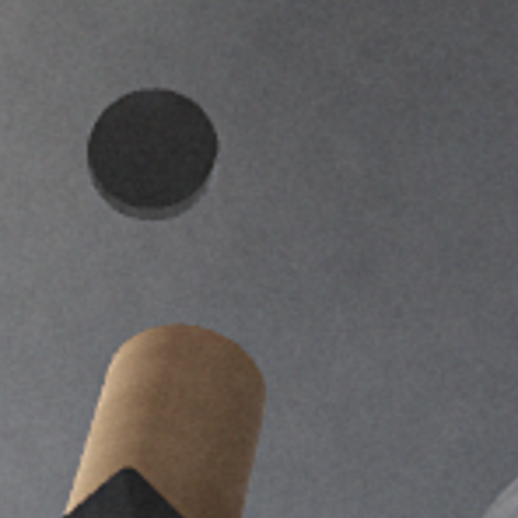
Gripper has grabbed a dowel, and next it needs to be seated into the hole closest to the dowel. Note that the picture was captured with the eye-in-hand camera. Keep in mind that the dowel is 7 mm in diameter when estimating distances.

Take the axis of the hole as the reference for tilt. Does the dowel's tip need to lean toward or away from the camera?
It needs to lean away from the camera.
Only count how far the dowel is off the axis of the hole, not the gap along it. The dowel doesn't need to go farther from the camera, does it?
Yes, it does.
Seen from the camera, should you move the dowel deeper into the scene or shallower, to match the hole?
Deeper
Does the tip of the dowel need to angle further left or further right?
Further left
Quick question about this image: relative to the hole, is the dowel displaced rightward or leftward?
It's displaced rightward.
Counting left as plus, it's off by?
-0.7 mm
